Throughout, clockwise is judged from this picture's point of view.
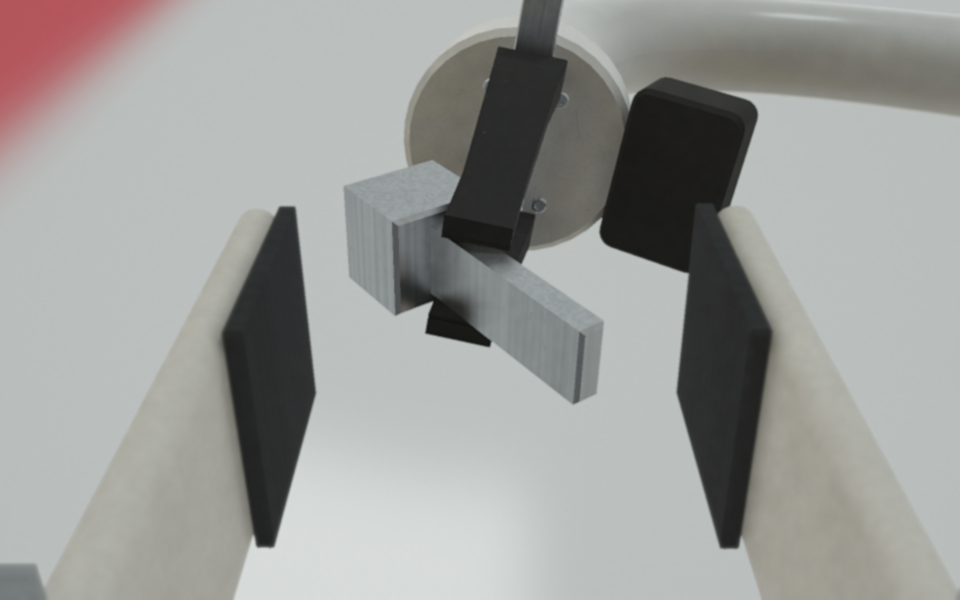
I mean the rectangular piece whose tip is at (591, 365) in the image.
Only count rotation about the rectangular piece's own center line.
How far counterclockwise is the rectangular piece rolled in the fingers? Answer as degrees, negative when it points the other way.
+11

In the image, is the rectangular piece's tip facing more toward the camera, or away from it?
Toward

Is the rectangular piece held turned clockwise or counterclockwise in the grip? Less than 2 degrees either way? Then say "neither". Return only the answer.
Counterclockwise
